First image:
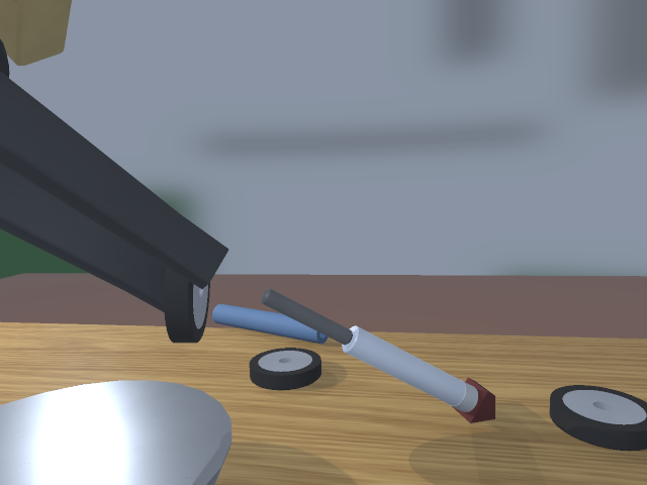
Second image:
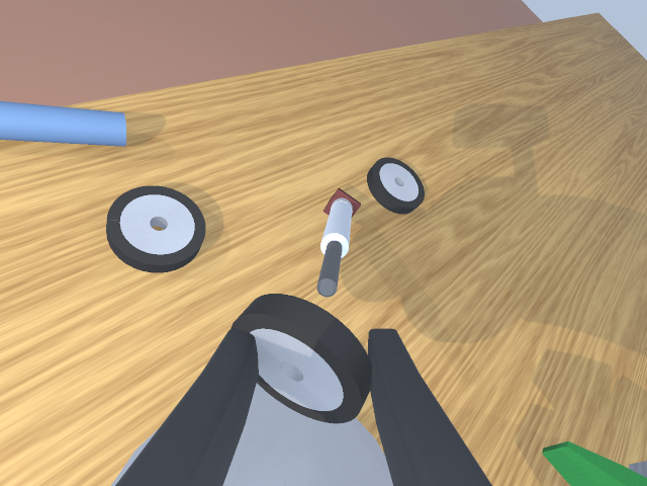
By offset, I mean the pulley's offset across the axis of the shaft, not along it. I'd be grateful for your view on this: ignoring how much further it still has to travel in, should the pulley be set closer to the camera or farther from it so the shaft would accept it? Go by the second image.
closer

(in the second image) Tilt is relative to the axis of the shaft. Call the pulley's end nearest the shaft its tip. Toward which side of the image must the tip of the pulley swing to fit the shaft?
Left

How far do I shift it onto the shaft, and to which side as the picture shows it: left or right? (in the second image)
2 mm to the right

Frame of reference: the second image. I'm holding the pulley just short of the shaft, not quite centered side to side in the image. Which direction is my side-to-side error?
Leftward.

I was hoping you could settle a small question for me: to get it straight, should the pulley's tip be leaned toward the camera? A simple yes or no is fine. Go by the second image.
No
